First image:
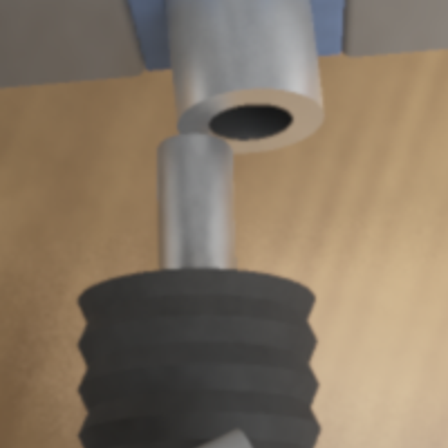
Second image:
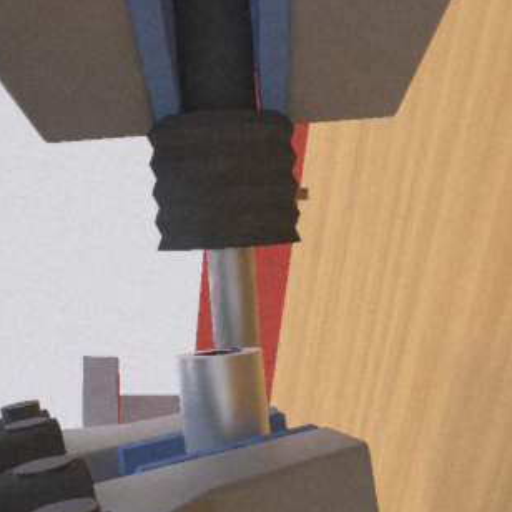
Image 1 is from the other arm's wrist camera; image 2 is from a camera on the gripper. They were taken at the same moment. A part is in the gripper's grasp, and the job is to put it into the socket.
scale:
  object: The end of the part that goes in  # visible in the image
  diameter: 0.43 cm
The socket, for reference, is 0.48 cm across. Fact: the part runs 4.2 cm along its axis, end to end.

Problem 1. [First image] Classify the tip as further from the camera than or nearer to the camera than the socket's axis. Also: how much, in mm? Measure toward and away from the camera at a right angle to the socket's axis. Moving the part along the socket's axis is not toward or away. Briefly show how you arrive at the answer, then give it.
The first image: tip at [194, 148], socket at [251, 122]
The second image: tip at [237, 345], socket at [218, 352]
Let g be the gap along the axis, d the offset away from the first image's camera, and s the offset to the right in the first image
s ≈ -3.3 mm
In the first image it looks 1.1 mm out along the axis: 0.91 g + 0.42 d + 0.01 s = 1.1
In the second image it looks 1.8 mm across the axis (right is positive): 0.97 d - 0.23 s = 1.8
Solving: g = 0.7 mm, d = 1.1 mm
Final answer: Further, 1.1 mm
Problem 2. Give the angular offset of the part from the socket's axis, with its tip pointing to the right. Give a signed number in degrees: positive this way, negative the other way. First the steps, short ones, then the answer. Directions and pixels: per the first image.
Tip at [194, 148]
10 mm back along its center line: [198, 319]
If it were straight, that would be at [211, 318]
The difference has a component of 12.9 px to the left
At about 18.31 px/mm, that's 12.9 / 18.31 = 0.7 mm
Its back end leans asin(0.7 / 10) = 4° that way, so its tip points to the right
Final answer: +4
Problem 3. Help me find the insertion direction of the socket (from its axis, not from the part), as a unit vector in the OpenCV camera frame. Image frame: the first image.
[-0.12, -0.98, 0.18]
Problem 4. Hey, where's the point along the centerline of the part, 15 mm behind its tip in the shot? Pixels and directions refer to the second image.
[224, 177]
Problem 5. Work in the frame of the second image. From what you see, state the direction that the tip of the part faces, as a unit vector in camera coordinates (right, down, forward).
[0.06, 0.98, 0.21]
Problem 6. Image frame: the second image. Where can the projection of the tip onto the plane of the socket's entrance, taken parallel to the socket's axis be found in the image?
[238, 353]
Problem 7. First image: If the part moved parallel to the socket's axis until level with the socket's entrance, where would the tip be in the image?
[193, 135]
